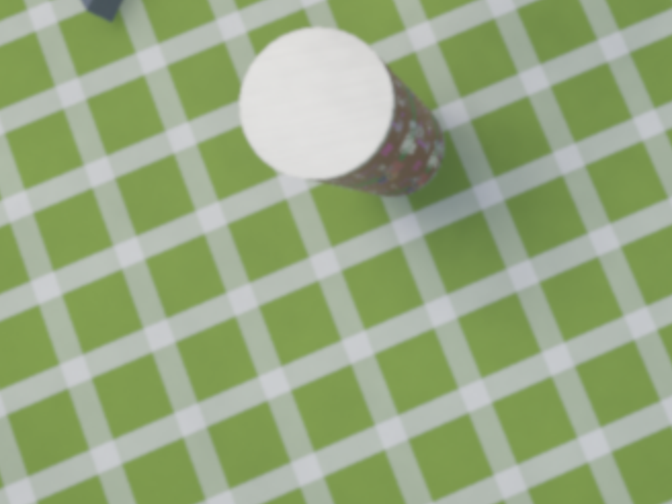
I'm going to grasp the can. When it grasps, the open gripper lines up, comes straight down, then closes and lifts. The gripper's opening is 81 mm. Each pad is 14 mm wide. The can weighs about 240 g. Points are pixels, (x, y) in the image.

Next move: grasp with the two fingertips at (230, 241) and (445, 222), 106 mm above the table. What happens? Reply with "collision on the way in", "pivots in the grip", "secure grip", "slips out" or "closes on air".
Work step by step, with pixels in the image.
Way in: clear.
Between the pads: nothing. They close 11 mm to the side of it.
Answer: closes on air
